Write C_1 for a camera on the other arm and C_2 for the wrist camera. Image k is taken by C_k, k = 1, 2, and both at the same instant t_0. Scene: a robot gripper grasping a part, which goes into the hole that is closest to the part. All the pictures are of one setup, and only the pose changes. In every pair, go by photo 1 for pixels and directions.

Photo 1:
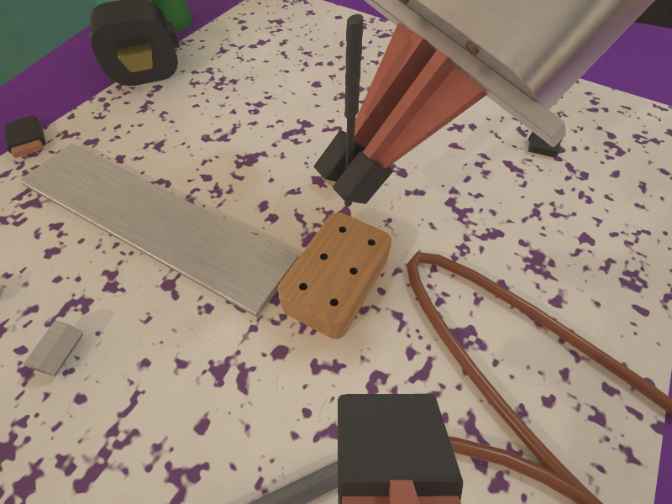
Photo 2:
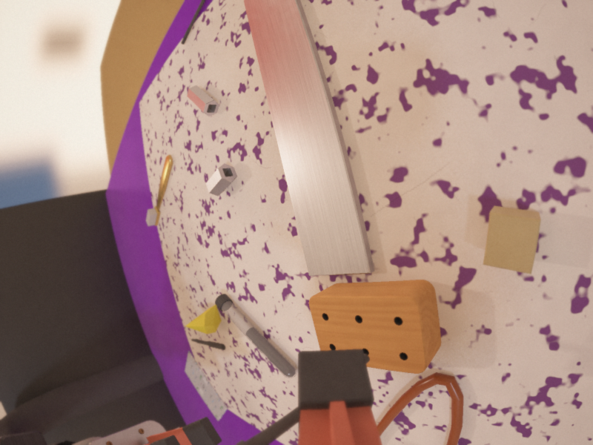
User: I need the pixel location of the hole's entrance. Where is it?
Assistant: (342, 229)

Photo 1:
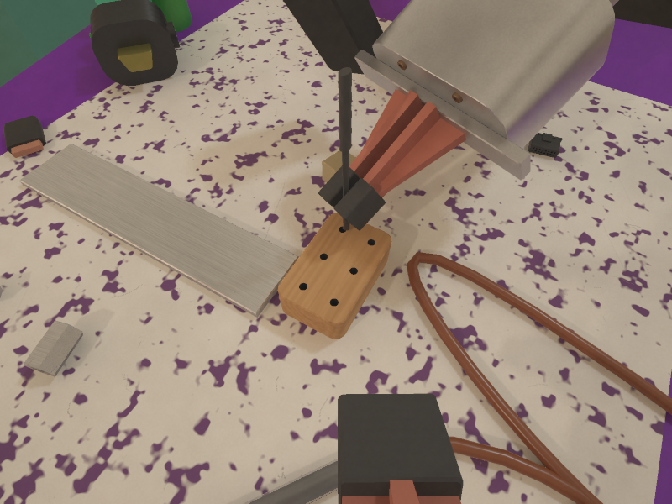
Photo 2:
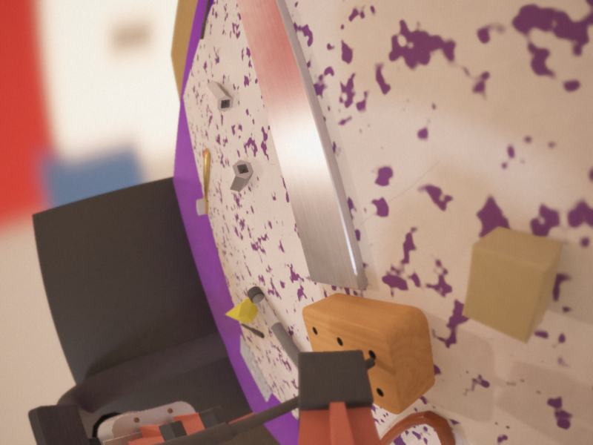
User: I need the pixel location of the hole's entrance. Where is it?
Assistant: (342, 229)
